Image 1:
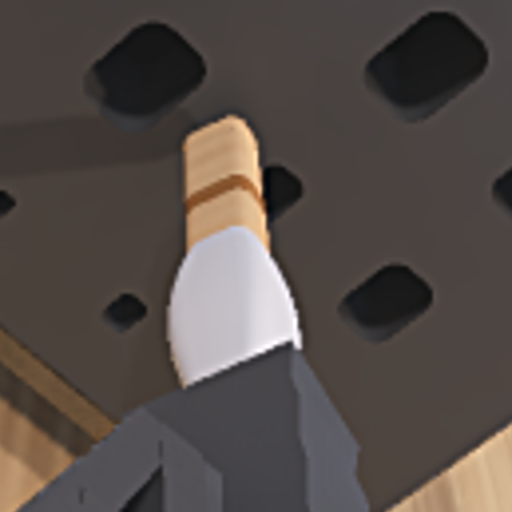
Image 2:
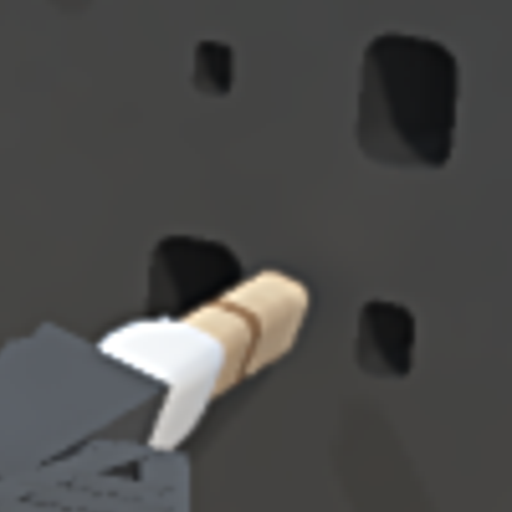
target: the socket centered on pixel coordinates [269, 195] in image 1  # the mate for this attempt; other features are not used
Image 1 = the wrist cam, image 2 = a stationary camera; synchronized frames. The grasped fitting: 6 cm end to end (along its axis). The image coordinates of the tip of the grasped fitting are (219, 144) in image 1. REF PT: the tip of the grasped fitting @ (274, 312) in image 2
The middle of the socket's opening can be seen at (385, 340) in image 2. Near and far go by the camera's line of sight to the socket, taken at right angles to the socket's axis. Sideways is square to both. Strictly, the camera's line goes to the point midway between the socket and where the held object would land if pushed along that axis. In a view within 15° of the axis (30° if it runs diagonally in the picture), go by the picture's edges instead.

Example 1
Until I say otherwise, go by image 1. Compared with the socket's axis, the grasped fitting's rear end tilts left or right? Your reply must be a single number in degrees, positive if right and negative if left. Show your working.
Tip at (219, 144)
30 mm back along its center line: (236, 369)
If it were straight, that would be at (212, 358)
The difference has a component of 24.2 px right
At about 15.02 px/mm, that's 24.2 / 15.02 = 1.6 mm
Its rear end leans asin(1.6 / 30) = 3° that way, so its tip points left
Final answer: 3
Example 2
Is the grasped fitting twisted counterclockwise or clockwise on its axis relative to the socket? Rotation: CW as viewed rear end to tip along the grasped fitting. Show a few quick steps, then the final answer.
Across its tip, its midline runs from (189, 159) to (249, 130)
Matched to the socket, that would run from (195, 165) to (244, 123)
So it's rolled about 16° clockwise
Final answer: clockwise
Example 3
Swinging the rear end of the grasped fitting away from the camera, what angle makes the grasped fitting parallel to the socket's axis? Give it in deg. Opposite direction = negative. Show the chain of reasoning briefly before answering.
Tip at (219, 144)
30 mm back along its center line: (236, 369)
If it were straight, that would be at (212, 358)
The difference has a component of 11.5 px farther from the camera
At about 12.39 px/mm, that's 11.5 / 12.39 = 0.9 mm
Its rear end leans asin(0.9 / 30) = 2° that way, so its tip points closer to the camera
Final answer: -2
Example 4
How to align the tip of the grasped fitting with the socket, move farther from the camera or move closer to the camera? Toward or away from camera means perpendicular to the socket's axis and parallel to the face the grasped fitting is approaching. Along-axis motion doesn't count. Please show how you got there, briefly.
Image 1: tip at (219, 144), socket at (269, 195)
Image 2: tip at (274, 312), socket at (385, 340)
Let g be the gap along the axis, d the offset away from image 1's camera, and s the offset to the right in image 1
s ≈ -4.3 mm
In image 1 it looks -4.4 mm out along the axis: 0.5 g + 0.87 d + 0.03 s = -4.4
In image 2 it looks -6.0 mm across the axis (down is positive): 0.99 d - 0.14 s = -6.0
Solving: g = 3.1 mm, d = -6.7 mm
Final answer: farther
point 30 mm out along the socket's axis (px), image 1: (275, 410)
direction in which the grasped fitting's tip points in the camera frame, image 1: [-0.05, -0.43, 0.90]
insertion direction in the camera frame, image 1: [0.00, -0.40, 0.92]
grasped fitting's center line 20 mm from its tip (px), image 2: (171, 374)
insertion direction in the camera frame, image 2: [0.29, -0.15, 0.94]
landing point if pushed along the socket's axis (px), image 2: (291, 303)
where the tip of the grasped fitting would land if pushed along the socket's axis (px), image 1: (220, 128)
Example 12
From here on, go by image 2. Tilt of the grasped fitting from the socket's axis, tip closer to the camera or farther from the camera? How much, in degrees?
3° farther
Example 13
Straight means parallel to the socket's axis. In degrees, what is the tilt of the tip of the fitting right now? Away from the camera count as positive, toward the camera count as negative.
+3°
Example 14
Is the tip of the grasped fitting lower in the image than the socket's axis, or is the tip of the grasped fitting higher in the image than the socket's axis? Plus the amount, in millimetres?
5.9 mm higher
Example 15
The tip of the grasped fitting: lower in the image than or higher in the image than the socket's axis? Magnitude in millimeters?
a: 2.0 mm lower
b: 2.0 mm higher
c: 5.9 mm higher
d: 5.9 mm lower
c
